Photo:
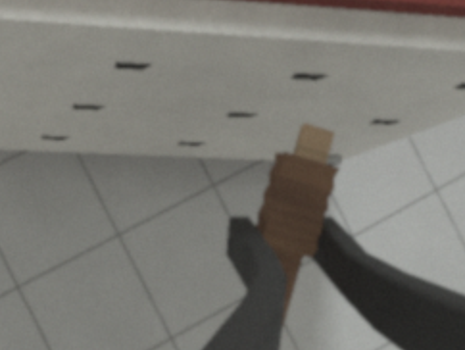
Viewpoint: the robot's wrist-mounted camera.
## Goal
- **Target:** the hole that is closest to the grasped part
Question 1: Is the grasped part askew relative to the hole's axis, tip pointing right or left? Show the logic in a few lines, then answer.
Tip at (316, 127)
20 mm back along its center line: (281, 251)
If it were straight, that would be at (322, 256)
The difference has a component of 40.9 px left
At about 6.76 px/mm, that's 40.9 / 6.76 = 6.1 mm
Its tail end leans asin(6.1 / 20) = 18° that way, so its tip points right
=> right
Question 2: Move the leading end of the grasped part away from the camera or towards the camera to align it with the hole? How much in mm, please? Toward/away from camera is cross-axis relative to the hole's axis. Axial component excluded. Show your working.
Tip at (316, 127), hole at (308, 76)
Gap along the axis ≈ 7.5 mm
Pushed straight in, it lands at (314, 81)
Its miss has a component of 4.8 px away from the camera
Scale that way ≈ 1.76 px/mm
Offset = 4.8 / 1.76 = 2.7 mm
=> towards, 2.7 mm
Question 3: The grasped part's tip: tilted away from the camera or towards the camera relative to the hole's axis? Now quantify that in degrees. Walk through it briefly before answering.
If it were straight, the grasped part would be seen about 77° from end-on
It's seen about 80° from end-on
Its tail end leans 80 - 77 = 3° away from the camera, so its tip points towards the camera
=> towards, 3 deg
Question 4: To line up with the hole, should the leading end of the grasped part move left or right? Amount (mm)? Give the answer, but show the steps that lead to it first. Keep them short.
Tip at (316, 127), hole at (308, 76)
Gap along the axis ≈ 7.5 mm
Pushed straight in, it lands at (314, 81)
Its miss has a component of 5.7 px right
Scale that way ≈ 6.77 px/mm
Offset = 5.7 / 6.77 = 0.8 mm
=> left, 0.8 mm
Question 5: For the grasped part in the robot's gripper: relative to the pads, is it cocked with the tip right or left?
right
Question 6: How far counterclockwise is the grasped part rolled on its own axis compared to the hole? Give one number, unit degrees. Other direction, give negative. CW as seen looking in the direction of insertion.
3
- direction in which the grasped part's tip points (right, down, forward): [0.27, -0.96, -0.02]
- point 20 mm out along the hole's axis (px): (314, 205)
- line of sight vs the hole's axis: 74 deg
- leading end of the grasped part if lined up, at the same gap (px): (310, 124)
